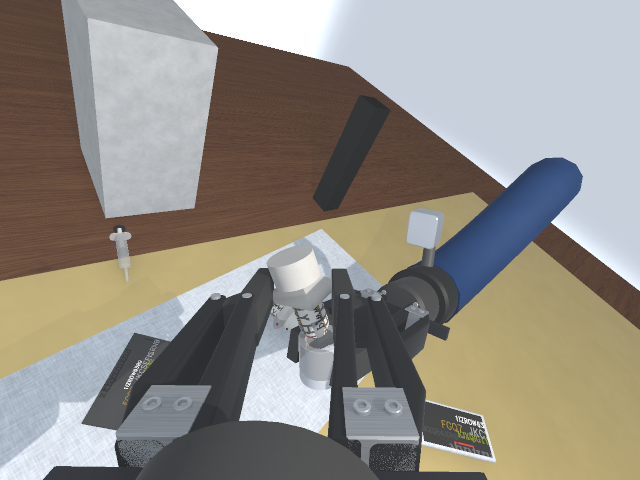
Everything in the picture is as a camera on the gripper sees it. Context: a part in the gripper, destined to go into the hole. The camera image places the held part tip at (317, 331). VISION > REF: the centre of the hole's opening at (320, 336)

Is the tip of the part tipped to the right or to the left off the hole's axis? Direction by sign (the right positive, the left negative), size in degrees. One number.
16.9

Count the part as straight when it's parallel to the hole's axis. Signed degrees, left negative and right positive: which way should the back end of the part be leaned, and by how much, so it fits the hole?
+16.9°

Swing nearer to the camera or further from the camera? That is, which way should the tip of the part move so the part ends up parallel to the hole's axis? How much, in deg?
3.7° further

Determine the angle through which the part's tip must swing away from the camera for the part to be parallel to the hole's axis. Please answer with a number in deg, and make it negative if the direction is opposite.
3.7

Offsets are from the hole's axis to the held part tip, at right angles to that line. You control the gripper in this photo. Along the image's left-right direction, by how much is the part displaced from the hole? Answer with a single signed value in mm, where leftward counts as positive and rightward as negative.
+2 mm

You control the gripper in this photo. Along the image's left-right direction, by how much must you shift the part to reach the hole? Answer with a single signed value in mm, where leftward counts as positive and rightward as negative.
-2 mm

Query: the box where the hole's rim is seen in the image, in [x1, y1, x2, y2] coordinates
[305, 327, 335, 347]

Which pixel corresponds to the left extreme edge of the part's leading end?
(306, 334)

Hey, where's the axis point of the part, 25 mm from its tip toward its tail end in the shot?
(305, 299)

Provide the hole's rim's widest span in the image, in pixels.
30

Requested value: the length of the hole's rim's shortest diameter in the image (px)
20

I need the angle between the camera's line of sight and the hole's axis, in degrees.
49.6

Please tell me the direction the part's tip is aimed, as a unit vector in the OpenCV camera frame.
[0.29, 0.90, 0.32]

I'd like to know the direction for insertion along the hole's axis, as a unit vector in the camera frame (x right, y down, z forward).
[0.00, 0.92, 0.39]

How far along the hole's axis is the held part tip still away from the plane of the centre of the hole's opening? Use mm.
4 mm

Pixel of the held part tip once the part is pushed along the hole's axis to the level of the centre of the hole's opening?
(317, 337)
